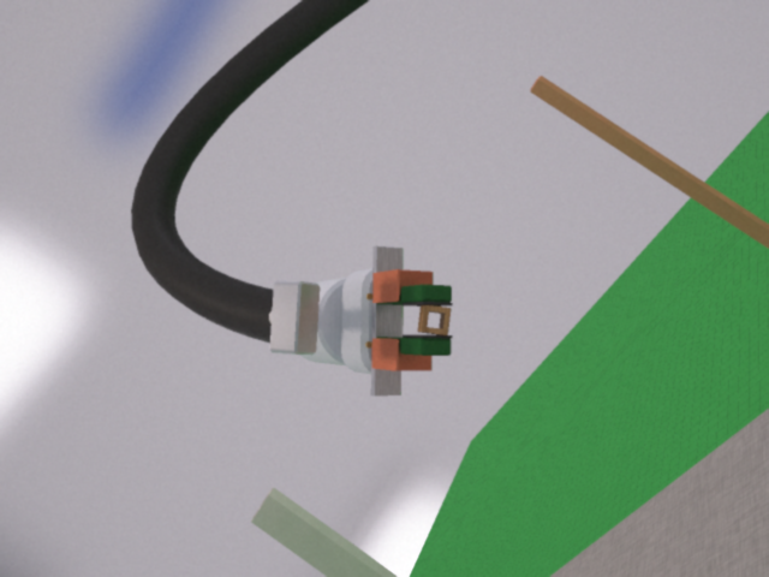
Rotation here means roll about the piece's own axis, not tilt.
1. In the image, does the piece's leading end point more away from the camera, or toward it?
Toward
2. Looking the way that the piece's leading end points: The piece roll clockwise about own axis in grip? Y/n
No
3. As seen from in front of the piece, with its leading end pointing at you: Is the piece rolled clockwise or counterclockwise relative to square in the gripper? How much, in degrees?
6° clockwise
